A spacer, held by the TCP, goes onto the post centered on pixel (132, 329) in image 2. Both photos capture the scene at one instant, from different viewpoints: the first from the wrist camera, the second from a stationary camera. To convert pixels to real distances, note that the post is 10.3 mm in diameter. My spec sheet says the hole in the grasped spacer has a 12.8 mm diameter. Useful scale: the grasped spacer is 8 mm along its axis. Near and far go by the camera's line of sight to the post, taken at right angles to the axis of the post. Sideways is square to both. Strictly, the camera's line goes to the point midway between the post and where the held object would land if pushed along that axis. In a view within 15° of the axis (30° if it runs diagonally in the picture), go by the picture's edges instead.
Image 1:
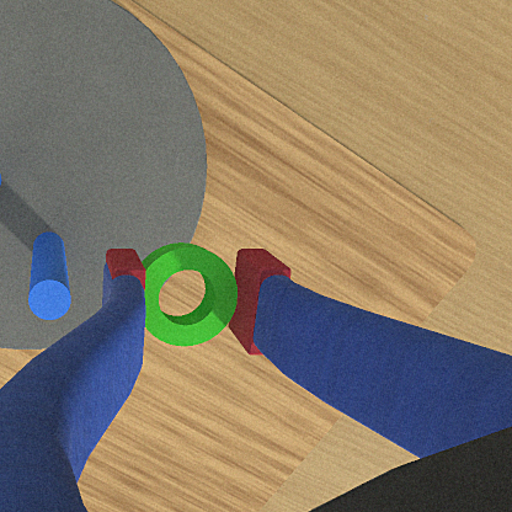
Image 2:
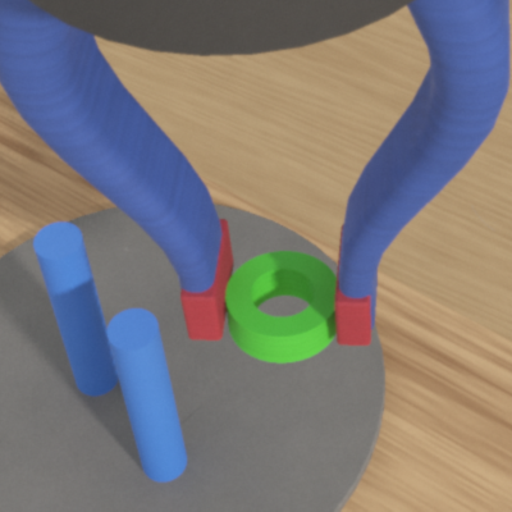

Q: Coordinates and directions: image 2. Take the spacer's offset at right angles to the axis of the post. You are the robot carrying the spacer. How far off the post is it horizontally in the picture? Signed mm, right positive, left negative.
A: +30 mm

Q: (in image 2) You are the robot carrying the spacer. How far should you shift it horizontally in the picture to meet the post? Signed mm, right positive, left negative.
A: -30 mm

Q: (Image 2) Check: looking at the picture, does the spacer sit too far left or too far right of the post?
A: Too far right

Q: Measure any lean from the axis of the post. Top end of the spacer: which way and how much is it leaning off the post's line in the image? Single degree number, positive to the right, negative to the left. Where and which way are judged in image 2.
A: 2°

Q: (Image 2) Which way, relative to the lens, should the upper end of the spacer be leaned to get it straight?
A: Toward the lens

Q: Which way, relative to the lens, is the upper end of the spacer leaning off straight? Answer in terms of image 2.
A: Away from the lens
